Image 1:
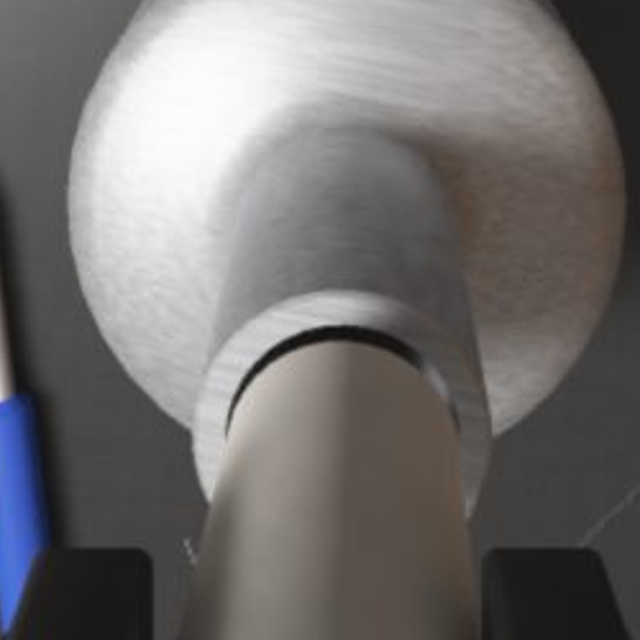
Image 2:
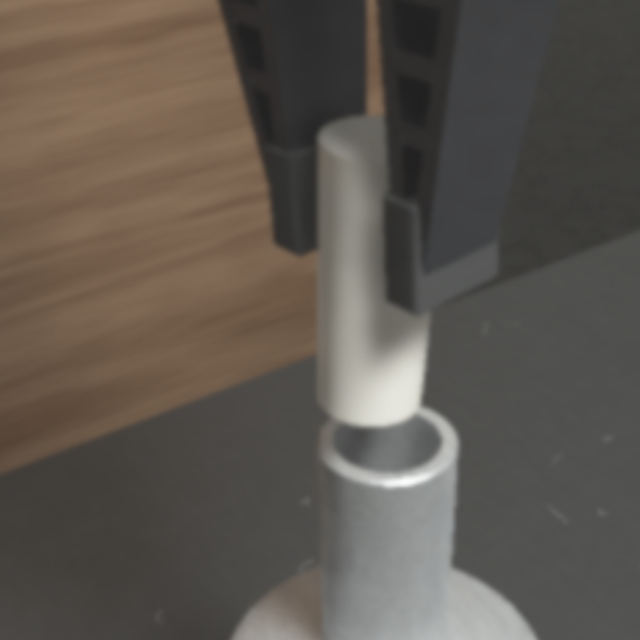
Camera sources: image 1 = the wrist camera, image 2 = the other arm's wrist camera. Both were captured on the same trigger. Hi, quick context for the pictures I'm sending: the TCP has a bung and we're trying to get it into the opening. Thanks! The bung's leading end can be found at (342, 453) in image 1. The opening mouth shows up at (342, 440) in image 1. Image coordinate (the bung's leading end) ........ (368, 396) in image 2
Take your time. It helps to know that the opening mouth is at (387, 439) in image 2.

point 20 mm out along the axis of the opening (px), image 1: (340, 579)
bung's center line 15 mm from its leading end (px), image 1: (334, 575)
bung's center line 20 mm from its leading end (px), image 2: (375, 291)
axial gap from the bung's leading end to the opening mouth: 11.2 mm
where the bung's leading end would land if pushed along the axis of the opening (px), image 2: (368, 449)
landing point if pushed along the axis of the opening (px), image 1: (343, 386)

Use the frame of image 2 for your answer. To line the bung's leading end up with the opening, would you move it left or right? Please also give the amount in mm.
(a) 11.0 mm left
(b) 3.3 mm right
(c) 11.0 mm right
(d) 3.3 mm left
b

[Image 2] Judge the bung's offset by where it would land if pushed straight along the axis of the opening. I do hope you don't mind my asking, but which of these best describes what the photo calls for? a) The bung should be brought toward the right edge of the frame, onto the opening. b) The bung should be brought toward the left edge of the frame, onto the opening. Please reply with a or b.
a

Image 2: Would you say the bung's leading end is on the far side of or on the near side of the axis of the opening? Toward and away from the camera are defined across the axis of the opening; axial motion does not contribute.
near side

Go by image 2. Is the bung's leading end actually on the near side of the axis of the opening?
yes

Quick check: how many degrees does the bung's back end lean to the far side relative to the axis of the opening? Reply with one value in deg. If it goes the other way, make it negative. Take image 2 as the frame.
0.5

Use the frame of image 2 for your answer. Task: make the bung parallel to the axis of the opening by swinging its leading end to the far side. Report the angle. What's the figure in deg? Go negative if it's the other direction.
0.5

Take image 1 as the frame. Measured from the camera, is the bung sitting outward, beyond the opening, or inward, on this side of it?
Inward

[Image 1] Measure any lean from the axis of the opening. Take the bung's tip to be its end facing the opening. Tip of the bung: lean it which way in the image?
Left
